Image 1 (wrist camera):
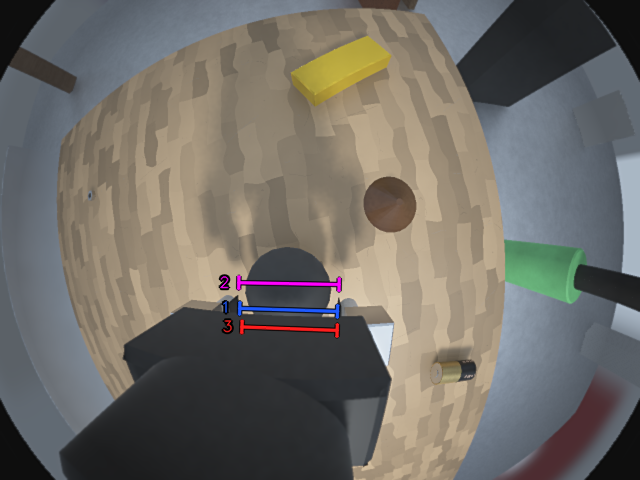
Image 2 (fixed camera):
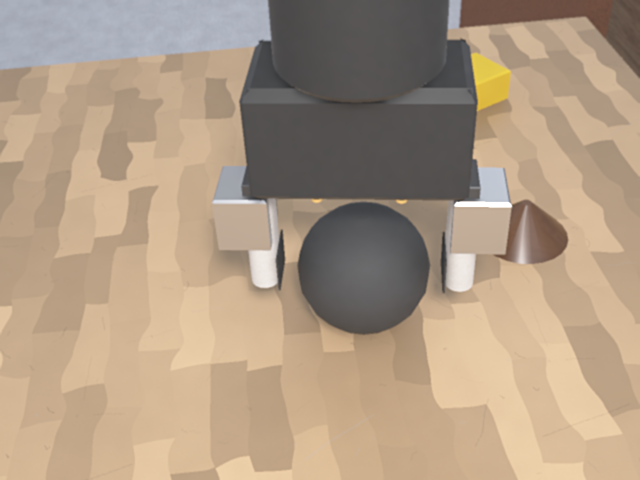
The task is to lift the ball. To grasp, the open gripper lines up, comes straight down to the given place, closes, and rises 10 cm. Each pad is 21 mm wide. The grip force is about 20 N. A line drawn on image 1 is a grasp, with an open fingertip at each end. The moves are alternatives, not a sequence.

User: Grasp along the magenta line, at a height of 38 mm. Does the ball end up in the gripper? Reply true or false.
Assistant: true

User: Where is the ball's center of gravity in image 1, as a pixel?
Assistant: [288, 289]

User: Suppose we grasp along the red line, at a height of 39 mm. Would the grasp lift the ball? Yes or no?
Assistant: No
